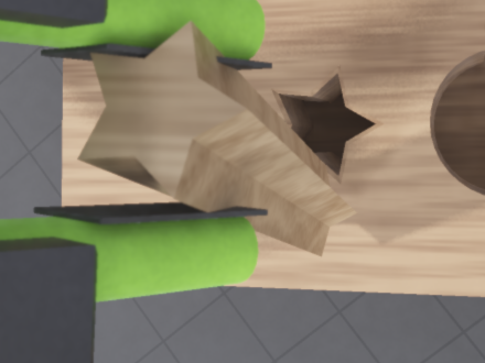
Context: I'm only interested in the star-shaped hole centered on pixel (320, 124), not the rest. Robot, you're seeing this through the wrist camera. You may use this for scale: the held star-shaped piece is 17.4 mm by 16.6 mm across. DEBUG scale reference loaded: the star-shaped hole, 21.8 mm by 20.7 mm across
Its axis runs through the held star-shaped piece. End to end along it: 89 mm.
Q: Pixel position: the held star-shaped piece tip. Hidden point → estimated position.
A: (309, 210)

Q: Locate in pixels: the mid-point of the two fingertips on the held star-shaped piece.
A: (232, 137)

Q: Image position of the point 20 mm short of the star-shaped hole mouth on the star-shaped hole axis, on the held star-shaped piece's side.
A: (303, 121)

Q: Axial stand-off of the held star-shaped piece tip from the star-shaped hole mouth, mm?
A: Can't tell exactly from nearly end-on: about 0 to 18 mm. A side view would help.

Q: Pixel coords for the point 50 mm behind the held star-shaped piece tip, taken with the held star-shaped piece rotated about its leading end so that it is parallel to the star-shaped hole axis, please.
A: (246, 237)

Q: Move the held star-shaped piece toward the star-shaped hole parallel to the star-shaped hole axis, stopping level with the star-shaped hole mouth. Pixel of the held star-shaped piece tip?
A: (320, 205)

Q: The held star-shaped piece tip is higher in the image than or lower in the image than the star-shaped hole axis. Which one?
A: Lower

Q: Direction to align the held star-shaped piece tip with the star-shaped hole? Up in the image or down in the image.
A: Up

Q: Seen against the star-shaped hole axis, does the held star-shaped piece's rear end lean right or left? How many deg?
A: 0°

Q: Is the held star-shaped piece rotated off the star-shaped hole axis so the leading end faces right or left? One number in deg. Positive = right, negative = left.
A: 0

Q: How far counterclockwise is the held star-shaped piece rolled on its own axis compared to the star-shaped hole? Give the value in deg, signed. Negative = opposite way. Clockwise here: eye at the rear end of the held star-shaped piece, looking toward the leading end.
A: -2

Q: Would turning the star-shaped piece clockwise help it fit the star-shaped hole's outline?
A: No.

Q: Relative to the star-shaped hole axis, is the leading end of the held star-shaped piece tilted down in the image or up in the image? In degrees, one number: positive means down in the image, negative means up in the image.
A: +11

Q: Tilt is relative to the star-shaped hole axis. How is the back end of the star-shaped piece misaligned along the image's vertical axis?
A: Tilted up
